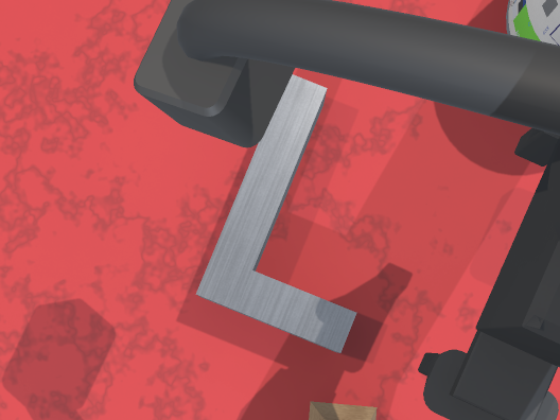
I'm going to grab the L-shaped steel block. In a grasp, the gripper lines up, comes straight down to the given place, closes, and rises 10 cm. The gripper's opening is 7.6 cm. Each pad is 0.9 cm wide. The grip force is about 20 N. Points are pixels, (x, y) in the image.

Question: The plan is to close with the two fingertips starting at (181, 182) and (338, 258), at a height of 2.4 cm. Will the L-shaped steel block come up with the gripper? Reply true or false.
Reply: true
